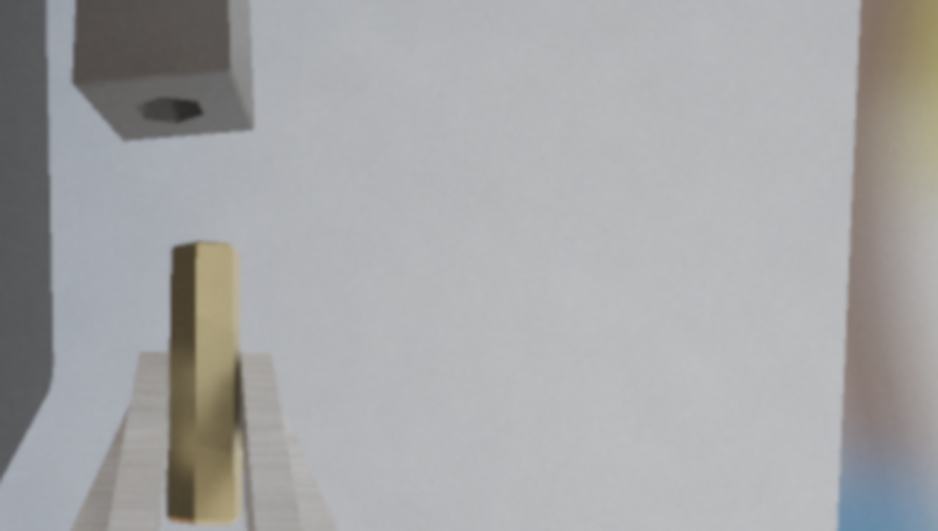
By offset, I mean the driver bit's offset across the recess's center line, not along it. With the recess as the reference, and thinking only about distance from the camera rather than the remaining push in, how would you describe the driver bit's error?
Further from the camera than the target

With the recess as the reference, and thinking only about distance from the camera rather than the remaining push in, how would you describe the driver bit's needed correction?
Closer to the camera

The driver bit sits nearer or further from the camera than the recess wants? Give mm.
Further, 3 mm.

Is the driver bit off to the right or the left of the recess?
It's off to the right.
